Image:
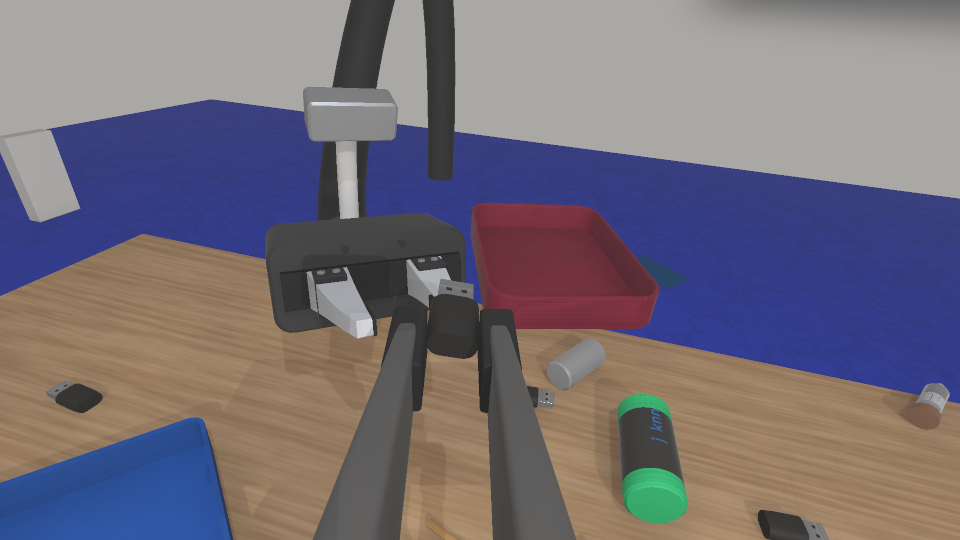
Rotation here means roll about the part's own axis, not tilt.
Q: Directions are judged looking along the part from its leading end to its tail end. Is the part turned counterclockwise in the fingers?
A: Yes
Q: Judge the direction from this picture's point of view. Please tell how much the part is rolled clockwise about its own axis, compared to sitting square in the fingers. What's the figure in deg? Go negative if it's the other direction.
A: 9
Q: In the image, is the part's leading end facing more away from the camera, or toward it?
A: Away
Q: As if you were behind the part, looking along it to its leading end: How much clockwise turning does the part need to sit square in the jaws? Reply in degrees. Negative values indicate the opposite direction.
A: -9
